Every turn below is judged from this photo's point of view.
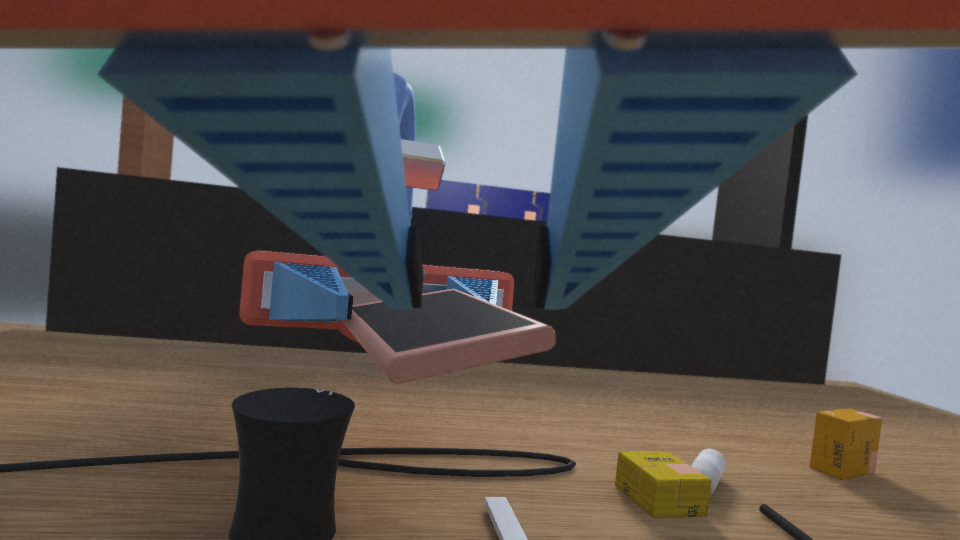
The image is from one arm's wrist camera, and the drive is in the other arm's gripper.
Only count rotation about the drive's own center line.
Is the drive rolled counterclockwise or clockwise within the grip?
counterclockwise
